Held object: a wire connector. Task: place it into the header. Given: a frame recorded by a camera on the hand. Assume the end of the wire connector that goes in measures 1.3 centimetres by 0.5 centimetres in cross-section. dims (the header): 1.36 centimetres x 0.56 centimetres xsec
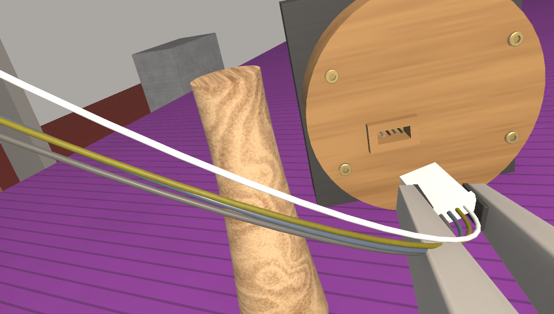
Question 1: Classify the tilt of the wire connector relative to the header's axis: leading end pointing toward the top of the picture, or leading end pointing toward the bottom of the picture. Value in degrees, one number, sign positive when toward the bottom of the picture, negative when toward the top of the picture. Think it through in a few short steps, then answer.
Leading end at (418,174)
20 mm back along its center line: (445,203)
If it were straight, that would be at (442,203)
The difference has a component of 0.3 px toward the top of the picture
At about 2.94 px/mm, that's 0.3 / 2.94 = 0.1 mm
Its back end leans asin(0.1 / 20) = 0° that way
Answer: 0
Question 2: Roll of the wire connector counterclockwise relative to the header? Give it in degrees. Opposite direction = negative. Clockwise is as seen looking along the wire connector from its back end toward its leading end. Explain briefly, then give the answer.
Across its leading end, its midline runs from (400,181) to (436,167)
Matched to the header, that would run from (400,178) to (436,170)
So it's rolled about 11° counterclockwise
Answer: 11
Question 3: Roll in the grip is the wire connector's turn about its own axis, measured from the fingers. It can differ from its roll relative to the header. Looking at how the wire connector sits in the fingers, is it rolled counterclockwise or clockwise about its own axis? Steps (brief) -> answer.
Across its leading end, its midline runs from (400,181) to (436,167)
Square in the fingers, that would run from (400,176) to (436,173)
So it's rolled about 21° counterclockwise
Answer: counterclockwise
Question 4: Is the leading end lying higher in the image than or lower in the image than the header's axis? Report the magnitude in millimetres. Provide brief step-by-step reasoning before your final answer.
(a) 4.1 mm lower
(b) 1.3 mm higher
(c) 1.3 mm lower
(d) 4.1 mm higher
Leading end at (418,174), header at (394,135)
Gap along the axis ≈ 28.9 mm
Pushed straight in, it lands at (393,144)
Its miss has a component of 9.3 px toward the bottom of the picture
Scale that way ≈ 2.29 px/mm
Offset = 9.3 / 2.29 = 4.1 mm
Answer: a
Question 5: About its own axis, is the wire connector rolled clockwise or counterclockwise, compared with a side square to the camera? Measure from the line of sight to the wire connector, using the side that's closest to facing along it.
clockwise
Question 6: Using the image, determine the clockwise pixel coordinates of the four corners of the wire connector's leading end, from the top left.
(399,176), (434,161), (437,173), (402,187)
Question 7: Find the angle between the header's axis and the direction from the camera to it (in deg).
27°
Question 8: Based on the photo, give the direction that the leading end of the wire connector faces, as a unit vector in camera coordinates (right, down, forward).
[-0.09, -0.39, 0.92]
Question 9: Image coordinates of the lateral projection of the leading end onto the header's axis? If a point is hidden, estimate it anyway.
(419,164)
